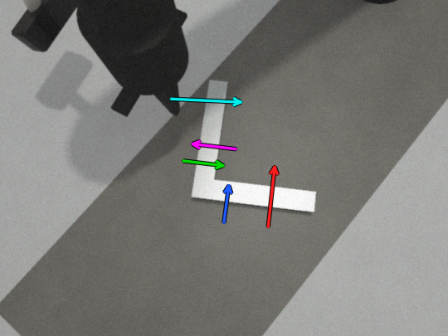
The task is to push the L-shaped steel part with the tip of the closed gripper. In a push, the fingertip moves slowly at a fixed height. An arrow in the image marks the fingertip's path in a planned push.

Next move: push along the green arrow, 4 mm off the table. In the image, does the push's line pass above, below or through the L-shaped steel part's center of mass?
Through it

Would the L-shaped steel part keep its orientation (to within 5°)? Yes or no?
Yes
